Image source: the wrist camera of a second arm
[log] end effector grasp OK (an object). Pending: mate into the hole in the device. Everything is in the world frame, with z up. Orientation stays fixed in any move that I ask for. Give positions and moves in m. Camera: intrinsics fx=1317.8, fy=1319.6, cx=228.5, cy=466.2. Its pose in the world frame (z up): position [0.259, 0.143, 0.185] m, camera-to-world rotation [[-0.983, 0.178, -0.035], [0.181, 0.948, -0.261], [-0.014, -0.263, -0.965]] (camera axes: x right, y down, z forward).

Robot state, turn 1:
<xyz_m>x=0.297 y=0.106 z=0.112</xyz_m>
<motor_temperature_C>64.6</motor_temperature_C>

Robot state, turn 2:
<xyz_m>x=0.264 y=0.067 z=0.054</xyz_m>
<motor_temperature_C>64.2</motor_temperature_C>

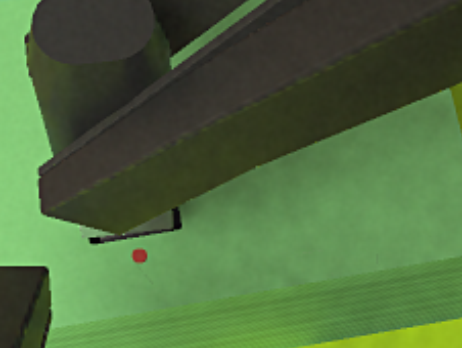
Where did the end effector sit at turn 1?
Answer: x=0.297 y=0.106 z=0.112
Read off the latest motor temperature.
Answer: 64.2 C
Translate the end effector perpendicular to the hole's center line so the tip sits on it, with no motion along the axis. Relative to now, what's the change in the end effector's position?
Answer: x=-0.001 y=-0.001 z=0.000
